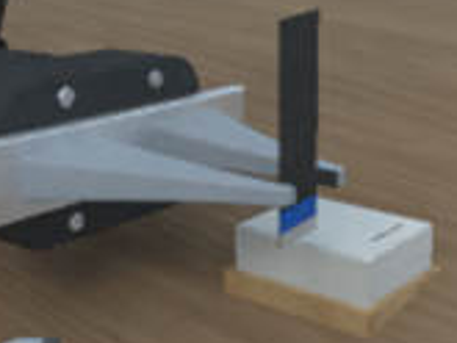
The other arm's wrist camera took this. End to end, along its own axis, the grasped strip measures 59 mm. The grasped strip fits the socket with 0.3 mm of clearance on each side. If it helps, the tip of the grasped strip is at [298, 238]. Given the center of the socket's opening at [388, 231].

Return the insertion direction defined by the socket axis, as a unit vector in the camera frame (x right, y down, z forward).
[0.01, 0.96, 0.29]
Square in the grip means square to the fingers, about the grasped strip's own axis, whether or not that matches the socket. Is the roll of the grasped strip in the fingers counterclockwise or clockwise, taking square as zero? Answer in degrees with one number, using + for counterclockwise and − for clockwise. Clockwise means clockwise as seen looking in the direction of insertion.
0
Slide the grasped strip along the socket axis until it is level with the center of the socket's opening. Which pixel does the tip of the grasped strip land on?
[298, 258]
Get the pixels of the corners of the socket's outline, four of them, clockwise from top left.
[370, 239], [400, 223], [405, 224], [374, 240]
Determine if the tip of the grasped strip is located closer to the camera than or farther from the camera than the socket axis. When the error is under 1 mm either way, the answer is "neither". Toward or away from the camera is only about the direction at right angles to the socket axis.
Closer
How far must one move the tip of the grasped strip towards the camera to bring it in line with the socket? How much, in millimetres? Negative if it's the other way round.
-20.5
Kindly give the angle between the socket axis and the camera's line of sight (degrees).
69
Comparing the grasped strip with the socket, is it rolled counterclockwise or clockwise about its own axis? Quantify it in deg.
0°
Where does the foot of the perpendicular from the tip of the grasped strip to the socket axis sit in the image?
[388, 212]
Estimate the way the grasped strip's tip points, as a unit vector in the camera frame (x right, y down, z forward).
[0.00, 0.93, 0.38]
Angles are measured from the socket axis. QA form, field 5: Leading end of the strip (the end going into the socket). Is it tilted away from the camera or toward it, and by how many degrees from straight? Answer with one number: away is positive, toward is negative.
6°
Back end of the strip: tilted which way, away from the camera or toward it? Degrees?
Toward the camera, 6°
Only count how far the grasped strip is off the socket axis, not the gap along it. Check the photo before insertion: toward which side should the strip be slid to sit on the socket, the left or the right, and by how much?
The right, 24.0 mm
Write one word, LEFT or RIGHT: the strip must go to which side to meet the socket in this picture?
RIGHT
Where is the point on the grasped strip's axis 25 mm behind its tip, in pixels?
[298, 147]
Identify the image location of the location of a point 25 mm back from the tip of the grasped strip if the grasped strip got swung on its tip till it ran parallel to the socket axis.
[297, 144]
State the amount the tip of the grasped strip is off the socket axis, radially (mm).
31.5
